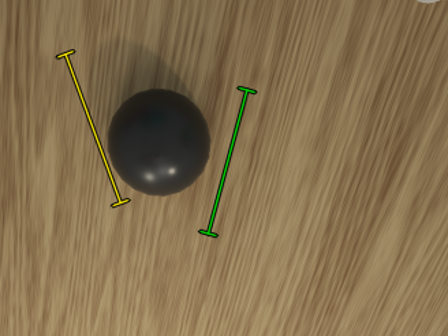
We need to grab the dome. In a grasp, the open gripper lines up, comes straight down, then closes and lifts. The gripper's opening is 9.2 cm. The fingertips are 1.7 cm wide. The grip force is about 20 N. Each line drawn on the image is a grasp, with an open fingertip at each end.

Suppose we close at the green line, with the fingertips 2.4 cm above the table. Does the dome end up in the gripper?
No.
